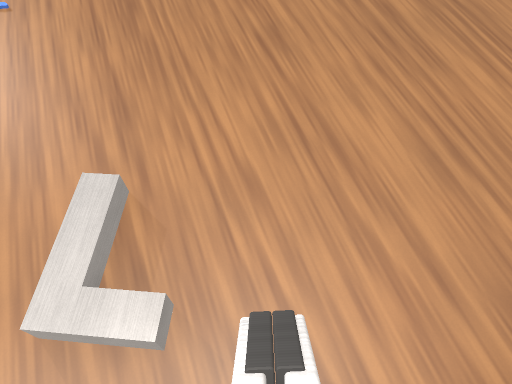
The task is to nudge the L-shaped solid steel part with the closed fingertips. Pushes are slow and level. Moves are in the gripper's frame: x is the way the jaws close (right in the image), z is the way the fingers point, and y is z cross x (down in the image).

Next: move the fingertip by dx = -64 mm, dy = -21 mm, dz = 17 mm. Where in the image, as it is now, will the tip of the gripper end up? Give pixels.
(118, 278)

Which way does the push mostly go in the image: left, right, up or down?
left

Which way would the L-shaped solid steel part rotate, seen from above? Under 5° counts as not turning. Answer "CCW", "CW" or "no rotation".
no rotation
